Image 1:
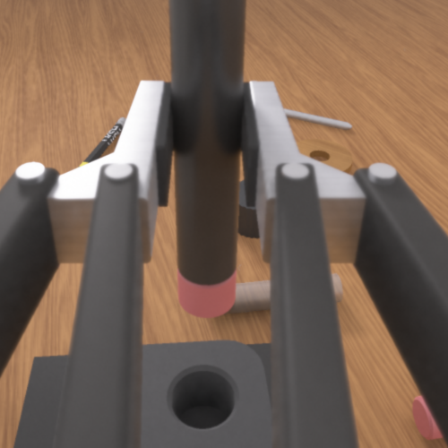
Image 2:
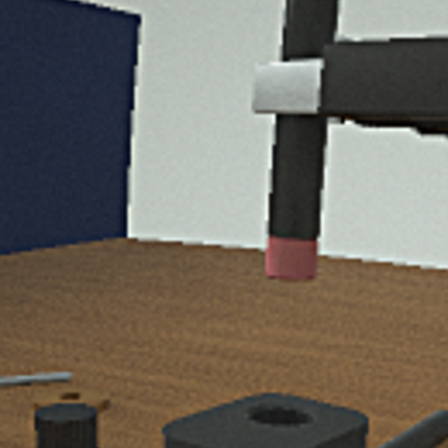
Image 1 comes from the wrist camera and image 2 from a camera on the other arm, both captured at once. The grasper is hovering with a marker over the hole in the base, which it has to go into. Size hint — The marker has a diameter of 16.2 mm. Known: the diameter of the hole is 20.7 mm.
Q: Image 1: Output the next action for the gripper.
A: It's lined up and straight, so push it straight in.
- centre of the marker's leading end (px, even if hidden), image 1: (206, 298)
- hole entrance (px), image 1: (203, 395)
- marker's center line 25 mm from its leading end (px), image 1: (207, 229)
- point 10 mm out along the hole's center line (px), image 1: (203, 375)
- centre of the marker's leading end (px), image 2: (290, 277)
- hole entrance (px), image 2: (281, 414)
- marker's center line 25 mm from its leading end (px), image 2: (295, 197)
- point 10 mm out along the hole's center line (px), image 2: (282, 384)
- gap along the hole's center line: 44.1 mm
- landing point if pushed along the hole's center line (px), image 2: (284, 413)
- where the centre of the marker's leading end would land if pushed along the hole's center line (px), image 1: (206, 396)
